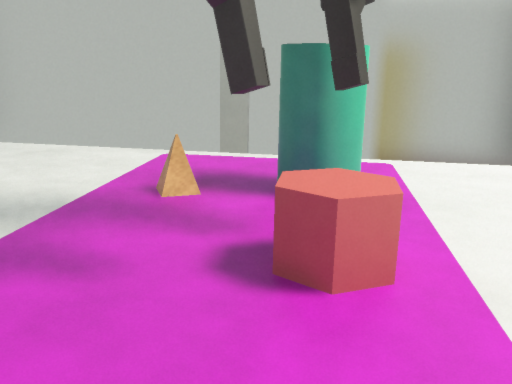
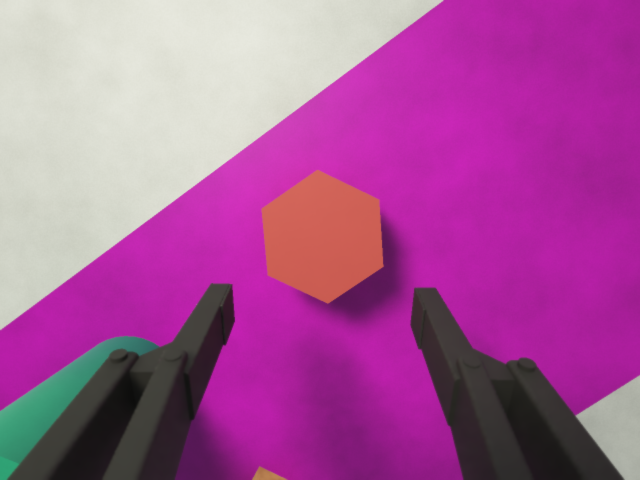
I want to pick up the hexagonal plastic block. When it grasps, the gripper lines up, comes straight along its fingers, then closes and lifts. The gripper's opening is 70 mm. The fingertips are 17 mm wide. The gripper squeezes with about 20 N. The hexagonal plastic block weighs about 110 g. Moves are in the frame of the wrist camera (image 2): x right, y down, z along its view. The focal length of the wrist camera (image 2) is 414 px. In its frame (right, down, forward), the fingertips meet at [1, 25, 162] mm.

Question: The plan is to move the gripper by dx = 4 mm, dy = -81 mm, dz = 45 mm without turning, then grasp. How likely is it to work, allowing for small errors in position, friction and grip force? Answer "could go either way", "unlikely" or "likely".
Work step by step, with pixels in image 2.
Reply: Open fingertips: [259, 128] and [399, 130]
Their height above the table: 33 mm
Way in: clear.
Between the pads: nothing. They close 9 mm to the side of it.
Answer: unlikely

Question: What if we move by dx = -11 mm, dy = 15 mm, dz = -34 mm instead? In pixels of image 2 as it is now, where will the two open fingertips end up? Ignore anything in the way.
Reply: [176, 365] and [401, 370]

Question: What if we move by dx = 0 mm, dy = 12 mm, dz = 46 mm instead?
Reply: [252, 313] and [391, 316]

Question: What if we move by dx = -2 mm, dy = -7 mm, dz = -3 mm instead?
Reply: [226, 285] and [408, 288]

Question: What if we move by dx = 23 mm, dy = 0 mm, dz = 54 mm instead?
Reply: [298, 287] and [432, 289]

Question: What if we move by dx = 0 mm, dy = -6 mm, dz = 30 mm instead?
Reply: [247, 280] and [397, 283]

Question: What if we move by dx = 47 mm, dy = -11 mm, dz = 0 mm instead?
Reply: [353, 273] and [532, 277]

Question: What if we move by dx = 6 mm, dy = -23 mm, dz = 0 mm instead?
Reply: [248, 243] and [426, 246]

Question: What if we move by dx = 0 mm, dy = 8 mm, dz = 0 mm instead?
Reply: [233, 324] and [412, 327]
